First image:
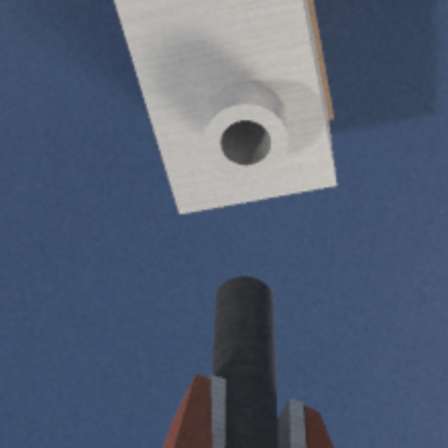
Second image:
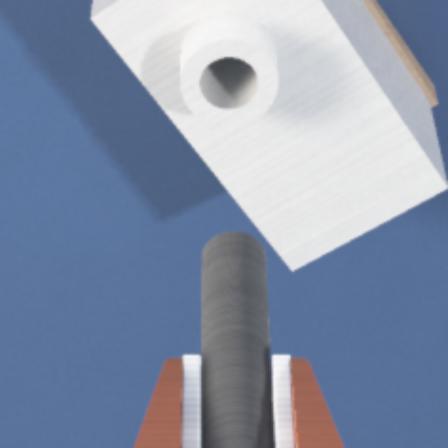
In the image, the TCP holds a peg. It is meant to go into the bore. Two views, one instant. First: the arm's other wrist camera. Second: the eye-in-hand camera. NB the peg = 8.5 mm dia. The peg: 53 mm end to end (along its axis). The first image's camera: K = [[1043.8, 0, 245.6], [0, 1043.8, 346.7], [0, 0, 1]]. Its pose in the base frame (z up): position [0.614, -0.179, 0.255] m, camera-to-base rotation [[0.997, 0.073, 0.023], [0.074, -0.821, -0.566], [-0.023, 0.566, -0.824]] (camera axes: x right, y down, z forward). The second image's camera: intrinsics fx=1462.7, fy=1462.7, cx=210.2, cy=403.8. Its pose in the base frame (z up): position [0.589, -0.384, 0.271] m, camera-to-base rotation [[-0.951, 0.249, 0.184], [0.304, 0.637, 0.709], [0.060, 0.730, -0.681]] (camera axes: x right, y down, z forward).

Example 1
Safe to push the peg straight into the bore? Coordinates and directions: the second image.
Yes. It's lined up and straight, so slide it straight in.
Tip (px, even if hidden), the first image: (244, 295)
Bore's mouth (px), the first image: (245, 143)
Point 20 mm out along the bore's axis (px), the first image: (245, 204)
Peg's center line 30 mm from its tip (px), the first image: (244, 442)
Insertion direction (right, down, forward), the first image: [0.00, -0.65, 0.76]
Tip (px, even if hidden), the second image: (233, 252)
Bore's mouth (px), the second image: (229, 83)
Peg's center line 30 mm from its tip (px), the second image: (236, 404)
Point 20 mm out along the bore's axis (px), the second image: (230, 153)
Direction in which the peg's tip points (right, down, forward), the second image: [0.00, -0.67, 0.74]
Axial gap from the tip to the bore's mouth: 44.5 mm
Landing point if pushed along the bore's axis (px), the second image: (230, 83)
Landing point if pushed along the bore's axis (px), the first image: (244, 143)
